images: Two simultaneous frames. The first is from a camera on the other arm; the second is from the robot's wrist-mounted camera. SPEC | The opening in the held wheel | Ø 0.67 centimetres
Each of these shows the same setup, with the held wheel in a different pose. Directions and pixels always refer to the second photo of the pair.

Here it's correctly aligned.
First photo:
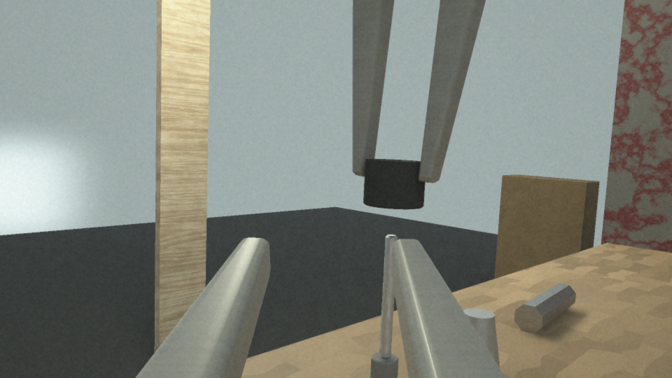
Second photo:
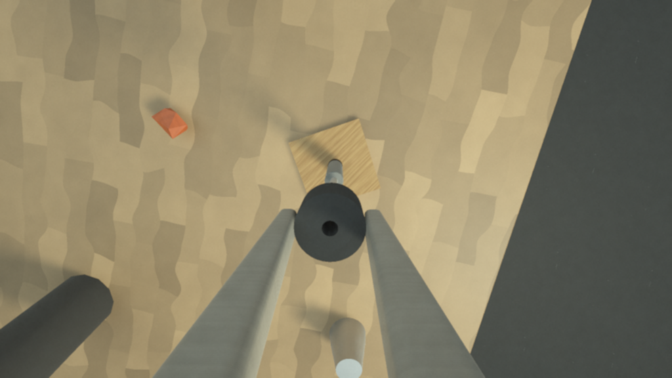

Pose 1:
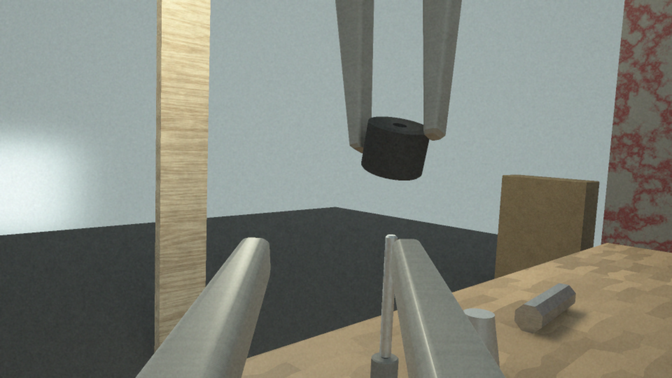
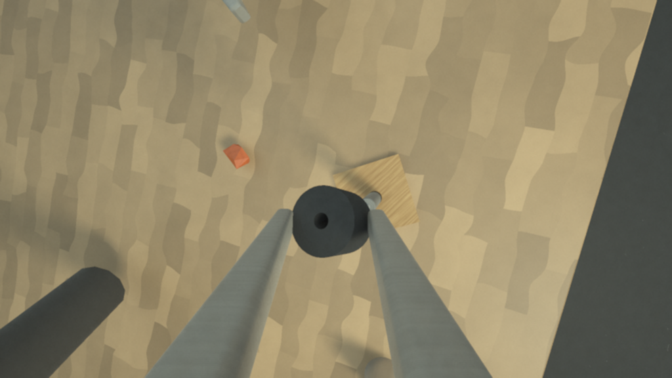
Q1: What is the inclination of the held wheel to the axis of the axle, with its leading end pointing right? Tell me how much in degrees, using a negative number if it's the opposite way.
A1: +13
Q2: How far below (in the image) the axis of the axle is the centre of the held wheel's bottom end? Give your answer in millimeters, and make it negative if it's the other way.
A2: -4.5
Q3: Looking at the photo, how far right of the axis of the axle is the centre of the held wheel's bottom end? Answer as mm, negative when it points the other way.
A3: 0.0
